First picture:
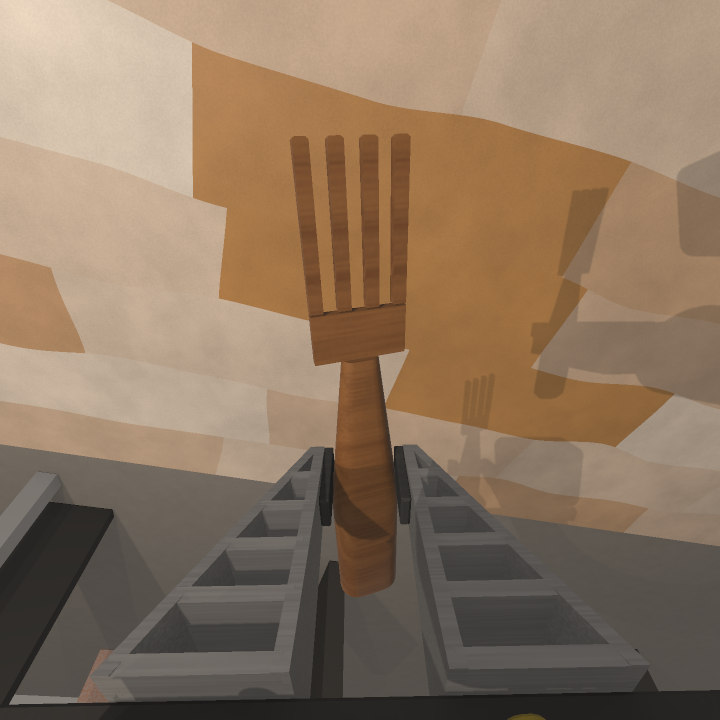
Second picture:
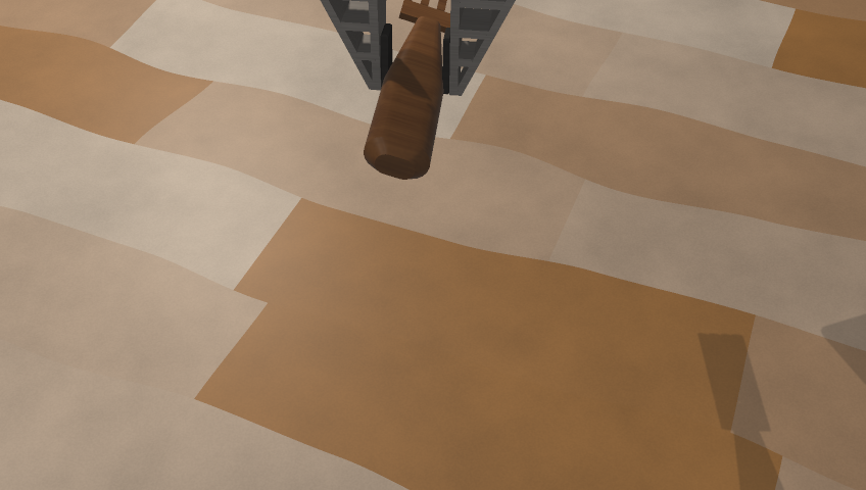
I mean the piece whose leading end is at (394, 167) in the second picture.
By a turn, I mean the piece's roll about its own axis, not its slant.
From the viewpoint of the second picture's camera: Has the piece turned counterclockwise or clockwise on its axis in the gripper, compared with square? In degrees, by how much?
clockwise, 16 degrees

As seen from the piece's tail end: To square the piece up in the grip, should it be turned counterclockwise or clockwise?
clockwise

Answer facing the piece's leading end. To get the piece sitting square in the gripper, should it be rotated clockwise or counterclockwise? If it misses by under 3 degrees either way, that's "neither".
counterclockwise

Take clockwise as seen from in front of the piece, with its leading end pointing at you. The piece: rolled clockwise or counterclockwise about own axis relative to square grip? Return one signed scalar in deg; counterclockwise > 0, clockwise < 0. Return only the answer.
-16
